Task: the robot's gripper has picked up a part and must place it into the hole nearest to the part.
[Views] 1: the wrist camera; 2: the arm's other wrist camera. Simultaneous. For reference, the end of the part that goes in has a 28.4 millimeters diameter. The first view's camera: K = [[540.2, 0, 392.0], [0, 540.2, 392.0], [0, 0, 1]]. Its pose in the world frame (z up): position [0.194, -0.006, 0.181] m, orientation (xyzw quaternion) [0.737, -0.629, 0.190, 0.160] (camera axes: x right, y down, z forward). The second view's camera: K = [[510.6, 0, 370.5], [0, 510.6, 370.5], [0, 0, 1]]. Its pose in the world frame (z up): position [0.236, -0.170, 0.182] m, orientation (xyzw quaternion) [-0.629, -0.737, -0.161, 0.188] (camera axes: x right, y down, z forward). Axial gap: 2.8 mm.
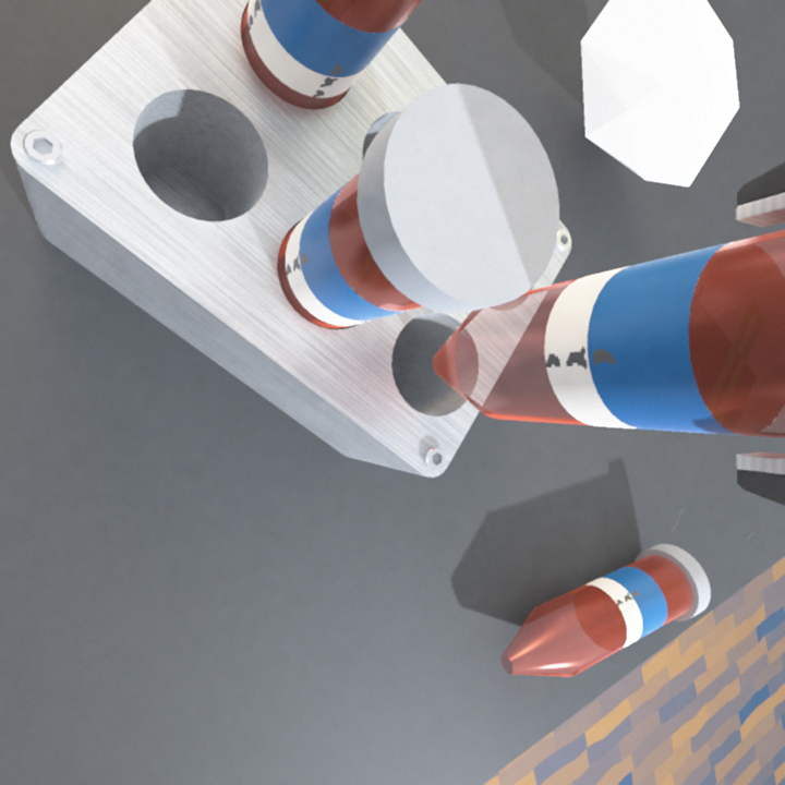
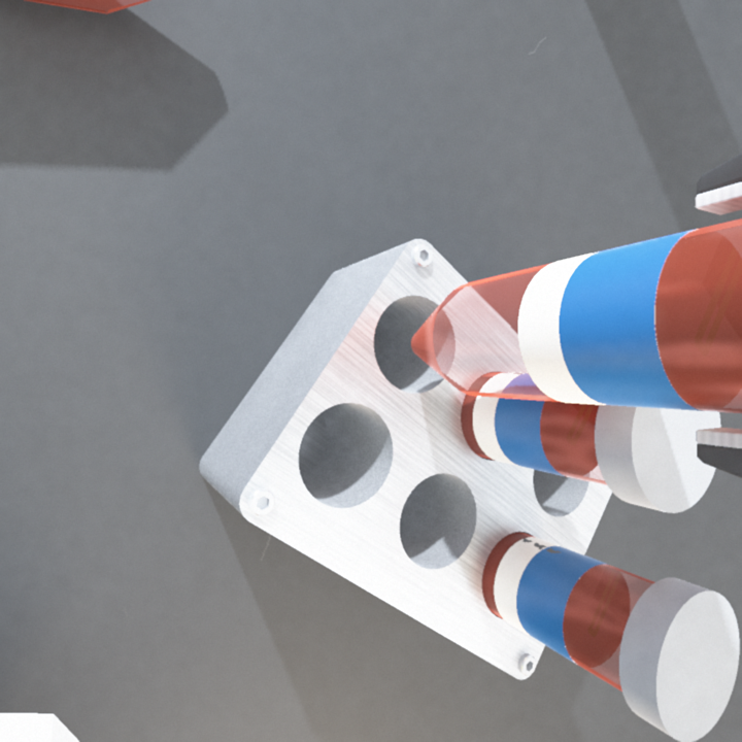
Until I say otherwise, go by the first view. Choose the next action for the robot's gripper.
It's lined up and straight, so push it straight in.
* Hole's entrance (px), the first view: [437, 364]
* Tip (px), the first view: [443, 363]
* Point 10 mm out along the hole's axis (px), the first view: [458, 362]
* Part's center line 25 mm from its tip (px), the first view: [502, 358]
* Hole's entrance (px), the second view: [416, 344]
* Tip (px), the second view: [421, 343]
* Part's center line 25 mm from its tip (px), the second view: [478, 339]
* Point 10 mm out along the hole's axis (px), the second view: [436, 342]
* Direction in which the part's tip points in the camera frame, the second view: [-0.48, 0.00, 0.88]
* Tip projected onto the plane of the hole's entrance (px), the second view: [416, 344]
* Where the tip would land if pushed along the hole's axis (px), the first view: [437, 364]
